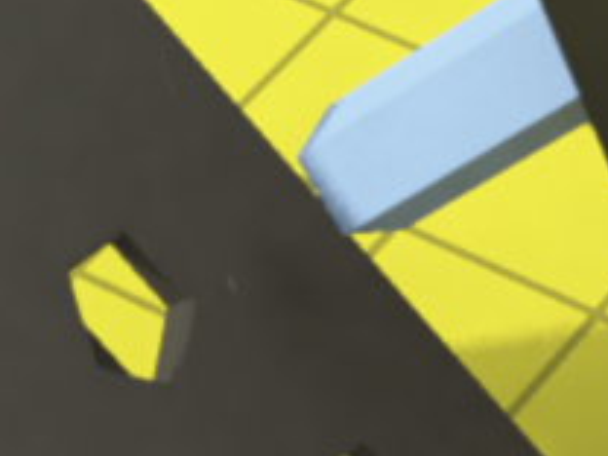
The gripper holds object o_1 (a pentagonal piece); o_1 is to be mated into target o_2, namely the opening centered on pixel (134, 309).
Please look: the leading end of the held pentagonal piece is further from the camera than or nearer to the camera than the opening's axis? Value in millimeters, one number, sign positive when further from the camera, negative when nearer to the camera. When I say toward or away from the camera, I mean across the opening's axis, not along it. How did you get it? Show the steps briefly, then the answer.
Tip at [348, 179], opening at [134, 309]
Gap along the axis ≈ 16.1 mm
Pushed straight in, it lands at [214, 233]
Its miss has a component of 102.5 px further from the camera
Scale that way ≈ 8.01 px/mm
Offset = 102.5 / 8.01 = 12.8 mm
Answer: 12.8

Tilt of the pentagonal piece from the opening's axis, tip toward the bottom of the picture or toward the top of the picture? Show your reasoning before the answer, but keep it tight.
Tip at [348, 179]
20 mm back along its center line: [517, 76]
If it were straight, that would be at [527, 106]
The difference has a component of 31.6 px toward the top of the picture
At about 12.56 px/mm, that's 31.6 / 12.56 = 2.5 mm
Its rear end leans asin(2.5 / 20) = 7° that way, so its tip points toward the bottom of the picture
Answer: down

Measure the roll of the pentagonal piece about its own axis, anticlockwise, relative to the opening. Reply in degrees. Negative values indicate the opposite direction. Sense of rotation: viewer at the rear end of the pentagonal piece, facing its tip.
14

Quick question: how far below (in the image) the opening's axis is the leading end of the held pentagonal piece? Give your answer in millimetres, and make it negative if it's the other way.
-3.4

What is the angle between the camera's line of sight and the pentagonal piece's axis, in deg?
52°

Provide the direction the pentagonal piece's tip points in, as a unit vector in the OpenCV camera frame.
[-0.65, 0.38, 0.65]
